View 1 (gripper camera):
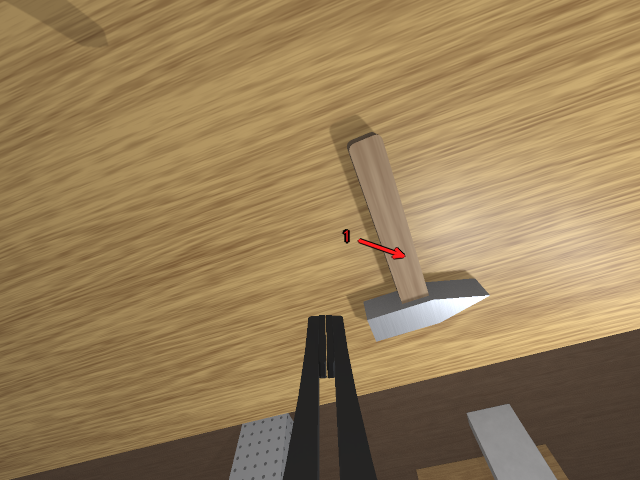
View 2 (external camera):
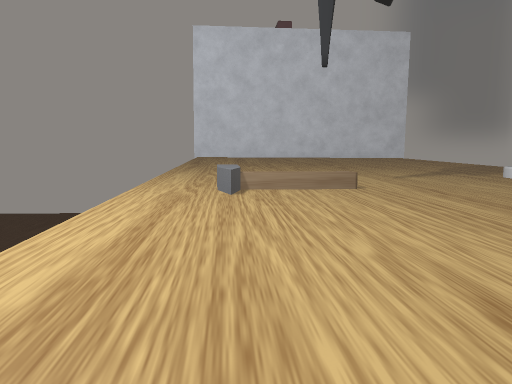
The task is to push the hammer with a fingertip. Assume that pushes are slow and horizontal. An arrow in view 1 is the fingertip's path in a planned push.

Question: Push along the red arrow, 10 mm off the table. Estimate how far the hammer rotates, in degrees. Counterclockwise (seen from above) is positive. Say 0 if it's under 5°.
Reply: -19
